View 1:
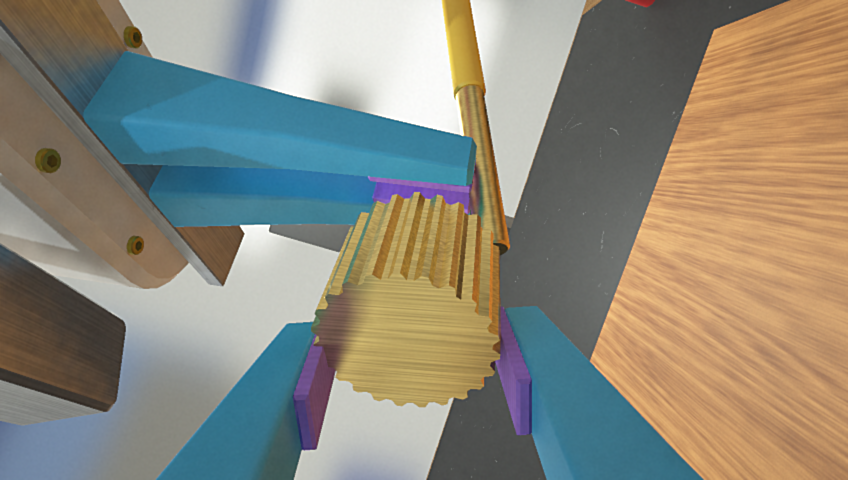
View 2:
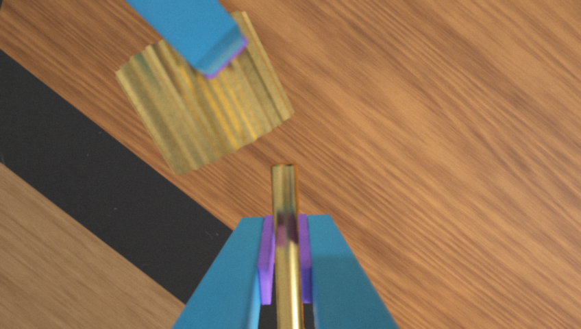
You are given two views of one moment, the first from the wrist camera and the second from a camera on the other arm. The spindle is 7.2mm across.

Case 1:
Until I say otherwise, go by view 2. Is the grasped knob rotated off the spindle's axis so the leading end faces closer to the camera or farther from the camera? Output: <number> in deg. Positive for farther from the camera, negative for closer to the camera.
8
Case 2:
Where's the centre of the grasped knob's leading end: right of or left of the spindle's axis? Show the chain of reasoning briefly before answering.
Leading end at (235, 141), spindle at (283, 163)
Gap along the axis ≈ 6.5 mm
Pushed straight on, it lands at (236, 170)
Its miss has a component of 47.2 px left
Scale that way ≈ 4.14 px/mm
Offset = 47.2 / 4.14 = 11.4 mm
So: Left
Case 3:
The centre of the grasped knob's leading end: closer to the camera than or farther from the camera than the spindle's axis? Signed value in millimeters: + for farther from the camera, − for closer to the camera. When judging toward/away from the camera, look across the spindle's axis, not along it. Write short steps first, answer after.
View 2: leading end at (235, 141), spindle at (283, 163)
View 1: leading end at (421, 259), spindle at (493, 250)
Let g be the gap along the axis, d the offset away from view 2's camera, and s the offset to the right in view 2
s ≈ -11.4 mm
In view 2 it looks 5.3 mm out along the axis: 1.0 g + 0.08 d + 0.01 s = 5.3
In view 1 it looks -13.5 mm across the axis (right is positive): 1.0 d - 0.07 s = -13.5
Solving: g = 6.6 mm, d = -14.3 mm
So: -14.3
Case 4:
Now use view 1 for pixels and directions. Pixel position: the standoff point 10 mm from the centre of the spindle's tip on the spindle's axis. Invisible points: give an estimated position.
(499, 293)
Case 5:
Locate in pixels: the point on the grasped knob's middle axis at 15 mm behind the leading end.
(410, 315)
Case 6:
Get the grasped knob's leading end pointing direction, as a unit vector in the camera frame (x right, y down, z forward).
[0.12, -0.58, 0.81]
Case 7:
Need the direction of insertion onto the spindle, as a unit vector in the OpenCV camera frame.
[-0.06, -0.86, 0.51]
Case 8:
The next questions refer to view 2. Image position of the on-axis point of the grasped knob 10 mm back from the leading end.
(212, 99)
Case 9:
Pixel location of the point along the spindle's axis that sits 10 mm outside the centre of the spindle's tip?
(282, 125)
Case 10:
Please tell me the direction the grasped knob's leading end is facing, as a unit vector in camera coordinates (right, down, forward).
[0.44, 0.87, 0.24]
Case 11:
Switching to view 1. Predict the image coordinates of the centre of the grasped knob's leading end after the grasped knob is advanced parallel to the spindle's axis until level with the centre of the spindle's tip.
(419, 230)
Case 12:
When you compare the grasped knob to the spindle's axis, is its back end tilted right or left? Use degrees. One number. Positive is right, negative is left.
-7
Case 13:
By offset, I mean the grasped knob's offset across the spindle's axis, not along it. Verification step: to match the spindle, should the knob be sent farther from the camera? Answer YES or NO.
YES
